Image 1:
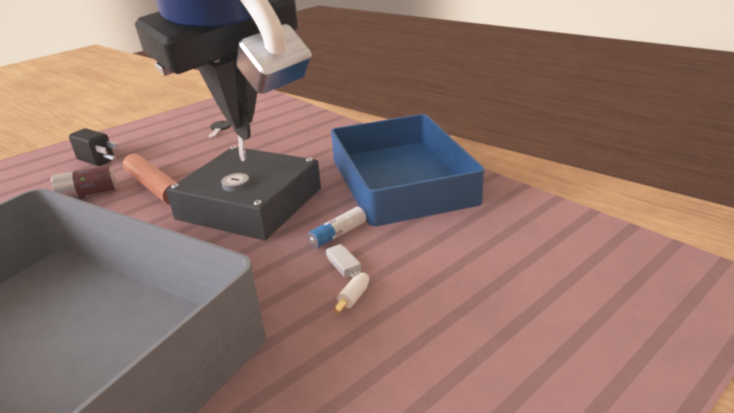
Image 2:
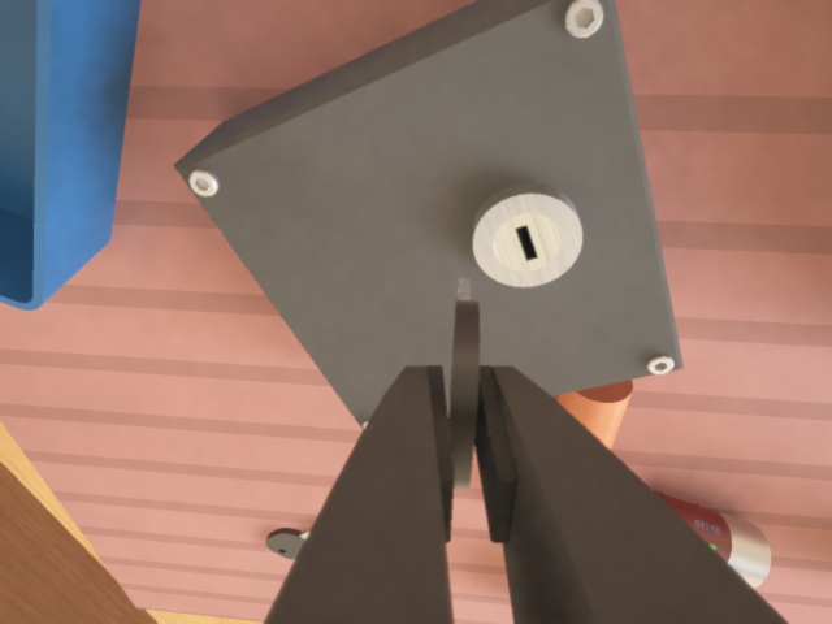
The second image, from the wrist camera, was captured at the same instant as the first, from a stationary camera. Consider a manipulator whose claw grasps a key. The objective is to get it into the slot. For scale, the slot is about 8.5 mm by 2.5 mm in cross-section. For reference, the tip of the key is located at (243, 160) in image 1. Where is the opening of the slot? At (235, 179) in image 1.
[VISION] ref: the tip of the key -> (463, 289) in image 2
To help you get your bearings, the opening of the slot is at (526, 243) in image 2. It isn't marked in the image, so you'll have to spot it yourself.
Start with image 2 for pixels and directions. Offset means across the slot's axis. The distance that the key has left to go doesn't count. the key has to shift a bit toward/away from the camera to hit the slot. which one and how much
toward, 2 mm
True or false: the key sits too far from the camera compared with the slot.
True
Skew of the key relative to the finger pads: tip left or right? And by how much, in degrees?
right, 6°
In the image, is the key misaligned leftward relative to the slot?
Yes
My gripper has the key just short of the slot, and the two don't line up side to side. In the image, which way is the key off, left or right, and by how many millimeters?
Left, 13 mm
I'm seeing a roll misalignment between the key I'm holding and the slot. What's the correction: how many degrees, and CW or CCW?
24° CCW
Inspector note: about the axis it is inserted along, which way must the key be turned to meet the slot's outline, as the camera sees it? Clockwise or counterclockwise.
counterclockwise
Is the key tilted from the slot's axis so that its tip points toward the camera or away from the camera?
away
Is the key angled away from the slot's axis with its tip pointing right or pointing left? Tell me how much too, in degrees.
left, 1°
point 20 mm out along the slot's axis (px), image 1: (230, 157)
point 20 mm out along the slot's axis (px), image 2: (535, 300)
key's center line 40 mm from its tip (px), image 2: (461, 412)
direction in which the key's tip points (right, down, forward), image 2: [0.11, -0.43, 0.90]
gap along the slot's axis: 12 mm
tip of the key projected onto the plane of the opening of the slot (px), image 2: (464, 258)
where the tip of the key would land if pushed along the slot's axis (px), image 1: (245, 172)
